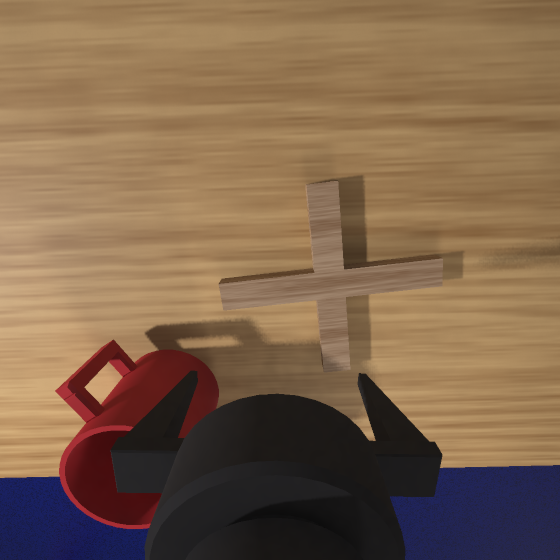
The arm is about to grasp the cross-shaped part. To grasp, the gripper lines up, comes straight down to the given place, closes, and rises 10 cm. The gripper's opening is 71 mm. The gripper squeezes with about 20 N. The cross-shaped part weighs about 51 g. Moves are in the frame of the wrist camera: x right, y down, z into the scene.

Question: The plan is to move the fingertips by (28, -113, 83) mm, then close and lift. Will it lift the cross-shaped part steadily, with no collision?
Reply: No
